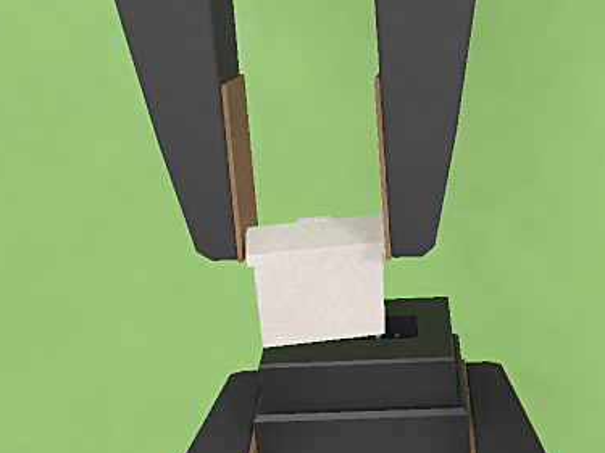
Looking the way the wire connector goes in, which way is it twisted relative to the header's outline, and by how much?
Counterclockwise, 9°
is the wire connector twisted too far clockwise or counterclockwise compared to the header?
counterclockwise
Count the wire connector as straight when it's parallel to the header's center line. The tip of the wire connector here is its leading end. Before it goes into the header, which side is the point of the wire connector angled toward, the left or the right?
It's angled toward the left.
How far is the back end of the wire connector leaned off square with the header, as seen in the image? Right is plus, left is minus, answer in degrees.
2°
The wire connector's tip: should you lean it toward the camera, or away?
toward
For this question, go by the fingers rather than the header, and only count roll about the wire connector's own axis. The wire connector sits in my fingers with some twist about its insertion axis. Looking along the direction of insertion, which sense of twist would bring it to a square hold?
Clockwise
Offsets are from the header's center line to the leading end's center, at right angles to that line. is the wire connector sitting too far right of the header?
no
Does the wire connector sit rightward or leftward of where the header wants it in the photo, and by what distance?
Leftward, 5.4 mm
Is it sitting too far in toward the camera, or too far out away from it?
Too far in toward the camera
